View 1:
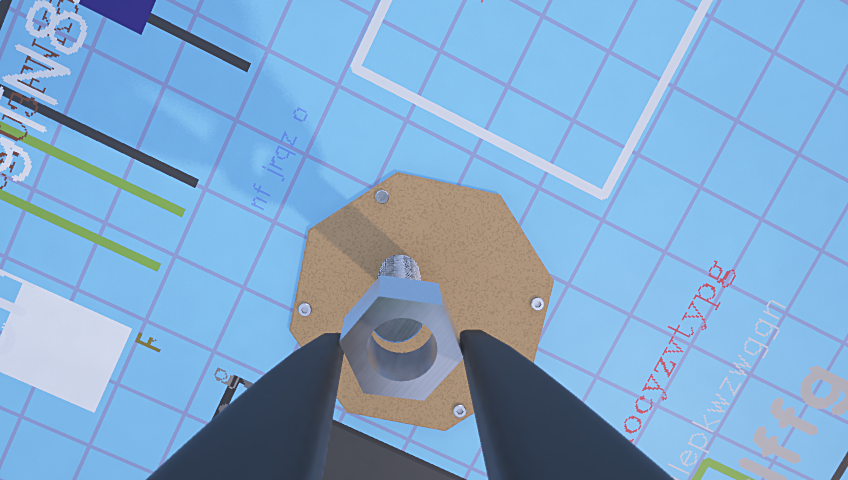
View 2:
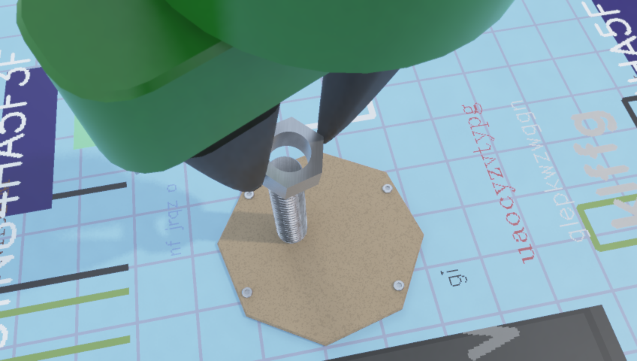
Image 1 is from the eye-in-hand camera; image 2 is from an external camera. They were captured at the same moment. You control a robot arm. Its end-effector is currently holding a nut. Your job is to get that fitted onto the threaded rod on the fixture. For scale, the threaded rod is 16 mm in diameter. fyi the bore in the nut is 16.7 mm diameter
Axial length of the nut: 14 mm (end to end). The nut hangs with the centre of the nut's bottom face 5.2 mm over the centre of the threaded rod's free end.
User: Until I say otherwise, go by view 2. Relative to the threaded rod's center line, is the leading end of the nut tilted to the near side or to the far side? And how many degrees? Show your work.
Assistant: If it were straight, the nut would be seen about 30° from end-on
It's seen about 22° from end-on
Its rear end leans 30 - 22 = 8° to the near side, so its leading end points to the far side
Answer: Far side, 8 degrees
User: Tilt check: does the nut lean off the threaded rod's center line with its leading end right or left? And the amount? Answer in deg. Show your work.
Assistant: Leading end at (287, 164)
10 mm back along its center line: (288, 155)
If it were straight, that would be at (285, 152)
The difference has a component of 2.6 px right
At about 2.6 px/mm, that's 2.6 / 2.6 = 1.0 mm
Its rear end leans asin(1.0 / 10) = 6° that way, so its leading end points left
Answer: Left, 6 degrees
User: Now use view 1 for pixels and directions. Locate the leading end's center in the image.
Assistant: (401, 324)
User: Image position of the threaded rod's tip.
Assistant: (396, 315)
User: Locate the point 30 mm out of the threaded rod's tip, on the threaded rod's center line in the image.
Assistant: (393, 352)
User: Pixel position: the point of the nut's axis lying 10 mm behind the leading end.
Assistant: (401, 342)
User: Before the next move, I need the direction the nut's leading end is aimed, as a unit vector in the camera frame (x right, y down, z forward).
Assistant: [-0.05, -0.30, 0.95]
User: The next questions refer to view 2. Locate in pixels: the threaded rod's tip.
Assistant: (283, 171)
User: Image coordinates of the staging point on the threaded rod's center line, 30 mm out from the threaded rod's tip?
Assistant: (278, 131)
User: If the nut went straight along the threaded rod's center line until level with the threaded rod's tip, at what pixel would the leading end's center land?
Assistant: (288, 171)
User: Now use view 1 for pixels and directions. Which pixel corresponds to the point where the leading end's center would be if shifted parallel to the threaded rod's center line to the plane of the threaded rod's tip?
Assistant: (401, 318)
